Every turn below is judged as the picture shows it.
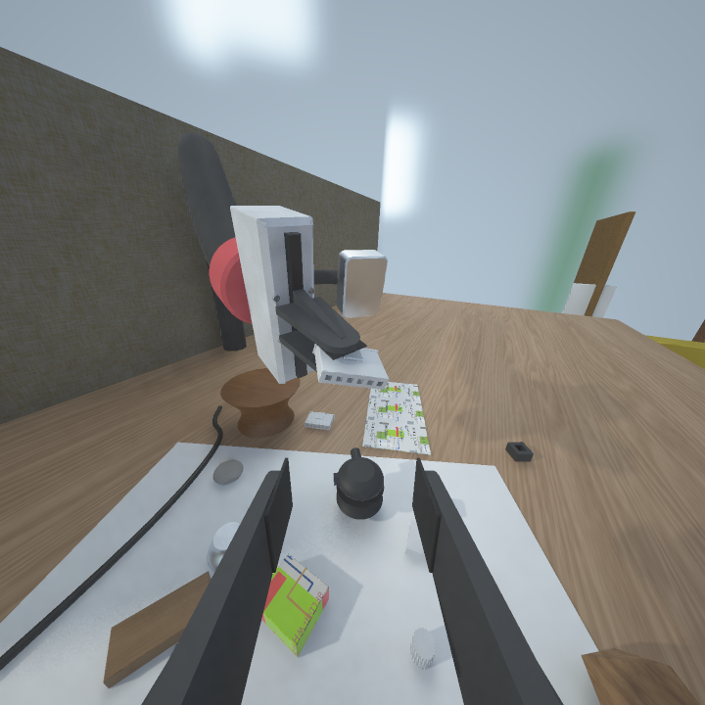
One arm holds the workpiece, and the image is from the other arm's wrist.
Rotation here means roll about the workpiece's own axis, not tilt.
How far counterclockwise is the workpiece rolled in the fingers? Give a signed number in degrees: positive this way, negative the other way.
-15
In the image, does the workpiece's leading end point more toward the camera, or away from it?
Toward
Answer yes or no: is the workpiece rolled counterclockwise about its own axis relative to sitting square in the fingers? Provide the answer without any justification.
No
